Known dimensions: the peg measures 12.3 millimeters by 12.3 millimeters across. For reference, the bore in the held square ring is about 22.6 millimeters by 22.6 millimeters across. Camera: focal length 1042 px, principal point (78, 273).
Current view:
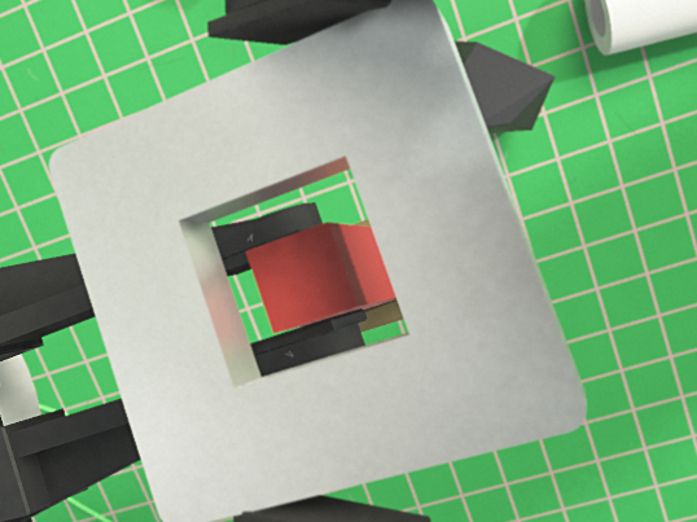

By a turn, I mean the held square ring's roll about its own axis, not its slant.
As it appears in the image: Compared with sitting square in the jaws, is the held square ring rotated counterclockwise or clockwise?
Counterclockwise
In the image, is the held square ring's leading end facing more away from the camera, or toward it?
Away
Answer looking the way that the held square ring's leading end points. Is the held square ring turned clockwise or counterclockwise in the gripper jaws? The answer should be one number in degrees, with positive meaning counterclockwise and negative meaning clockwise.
16.1
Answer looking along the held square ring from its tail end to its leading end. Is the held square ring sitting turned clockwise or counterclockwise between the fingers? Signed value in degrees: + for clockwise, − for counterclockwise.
-16.1
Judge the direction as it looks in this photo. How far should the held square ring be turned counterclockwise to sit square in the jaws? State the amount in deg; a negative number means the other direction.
-16.1
